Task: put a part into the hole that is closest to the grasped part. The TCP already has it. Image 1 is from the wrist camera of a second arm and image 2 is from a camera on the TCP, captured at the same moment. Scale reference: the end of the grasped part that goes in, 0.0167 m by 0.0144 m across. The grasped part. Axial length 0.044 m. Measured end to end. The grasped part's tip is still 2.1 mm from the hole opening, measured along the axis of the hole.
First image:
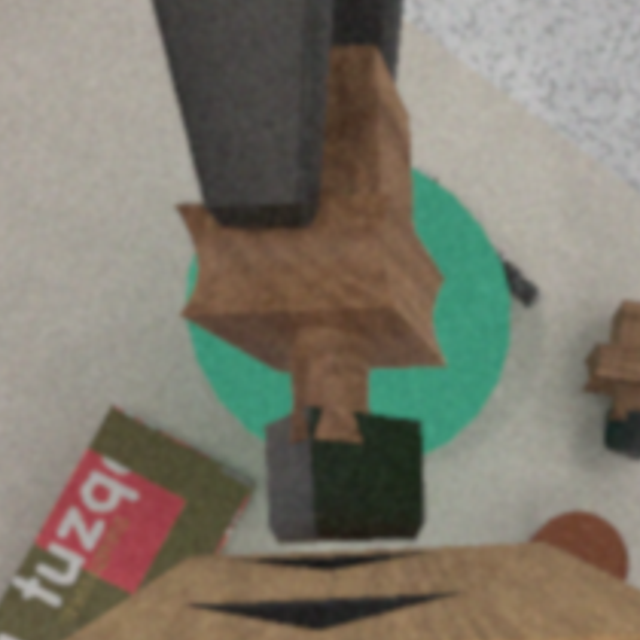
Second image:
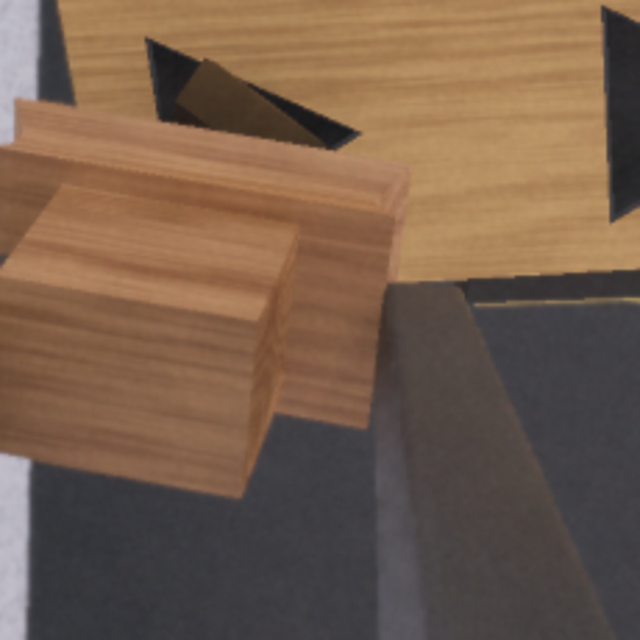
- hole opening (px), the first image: (331, 560)
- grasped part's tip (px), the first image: (337, 541)
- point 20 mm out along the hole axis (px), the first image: (319, 360)
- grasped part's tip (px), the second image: (254, 142)
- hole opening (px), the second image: (228, 142)
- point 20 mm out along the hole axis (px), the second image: (199, 238)
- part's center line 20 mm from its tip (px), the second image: (202, 238)
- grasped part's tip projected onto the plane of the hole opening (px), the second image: (256, 133)
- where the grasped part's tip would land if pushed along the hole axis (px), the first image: (338, 562)
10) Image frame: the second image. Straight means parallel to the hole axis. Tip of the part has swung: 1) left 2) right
2
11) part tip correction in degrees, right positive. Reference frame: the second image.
-6
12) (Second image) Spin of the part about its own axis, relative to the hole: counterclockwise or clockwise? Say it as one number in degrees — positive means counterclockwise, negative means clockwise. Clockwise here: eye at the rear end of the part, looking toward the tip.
-12
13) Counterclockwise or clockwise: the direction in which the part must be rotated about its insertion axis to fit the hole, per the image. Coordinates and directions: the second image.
counterclockwise
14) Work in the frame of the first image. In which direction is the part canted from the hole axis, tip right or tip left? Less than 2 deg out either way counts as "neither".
neither
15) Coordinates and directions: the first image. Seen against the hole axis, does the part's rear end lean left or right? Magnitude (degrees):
1 deg right
